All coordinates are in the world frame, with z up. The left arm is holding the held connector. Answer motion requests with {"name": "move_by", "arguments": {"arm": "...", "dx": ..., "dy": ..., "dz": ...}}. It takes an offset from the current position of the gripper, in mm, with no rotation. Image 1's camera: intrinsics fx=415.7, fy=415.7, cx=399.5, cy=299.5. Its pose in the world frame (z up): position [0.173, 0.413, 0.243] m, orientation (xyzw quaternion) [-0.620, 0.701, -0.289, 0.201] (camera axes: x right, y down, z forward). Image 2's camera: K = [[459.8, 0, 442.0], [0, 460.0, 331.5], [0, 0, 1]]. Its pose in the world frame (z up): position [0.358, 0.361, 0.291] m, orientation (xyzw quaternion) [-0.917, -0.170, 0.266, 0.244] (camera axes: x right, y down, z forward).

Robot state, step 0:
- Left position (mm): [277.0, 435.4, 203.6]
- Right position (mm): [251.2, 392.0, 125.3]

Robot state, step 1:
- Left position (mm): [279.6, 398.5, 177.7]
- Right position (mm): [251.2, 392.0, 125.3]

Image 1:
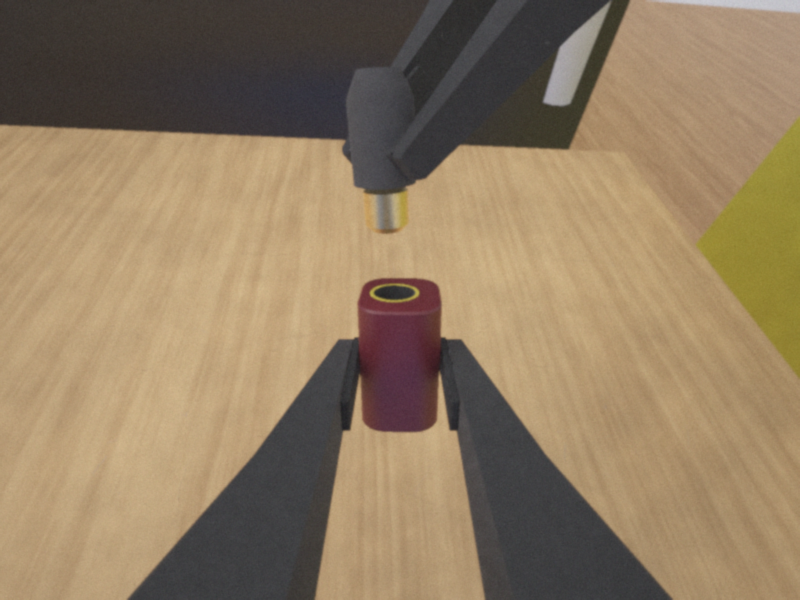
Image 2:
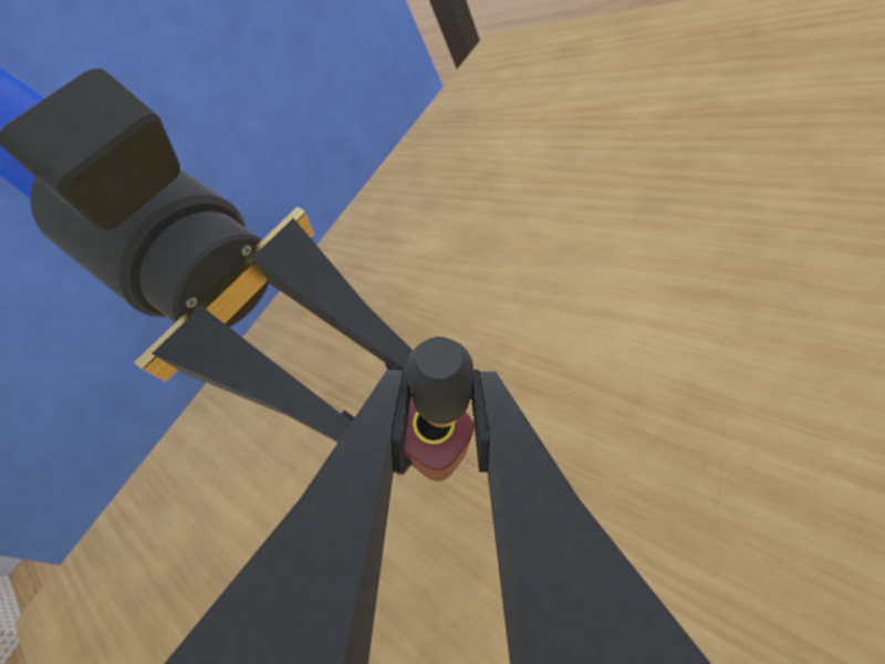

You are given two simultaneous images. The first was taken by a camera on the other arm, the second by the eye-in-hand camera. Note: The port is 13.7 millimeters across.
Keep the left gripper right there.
{"name": "move_by", "arguments": {"arm": "left", "dx": 0.0, "dy": 0.0, "dz": 0.0}}

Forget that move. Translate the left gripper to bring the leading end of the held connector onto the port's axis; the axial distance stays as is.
{"name": "move_by", "arguments": {"arm": "left", "dx": -2.4, "dy": -1.7, "dz": 1.2}}
